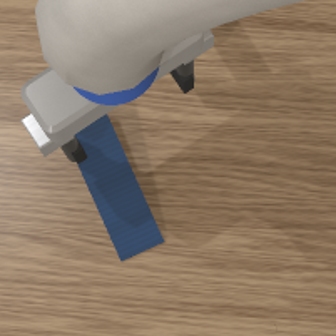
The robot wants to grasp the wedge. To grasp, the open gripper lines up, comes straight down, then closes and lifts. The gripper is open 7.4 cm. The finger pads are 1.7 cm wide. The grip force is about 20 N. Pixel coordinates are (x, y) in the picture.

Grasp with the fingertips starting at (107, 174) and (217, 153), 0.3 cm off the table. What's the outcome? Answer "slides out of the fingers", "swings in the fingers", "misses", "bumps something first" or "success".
bumps something first
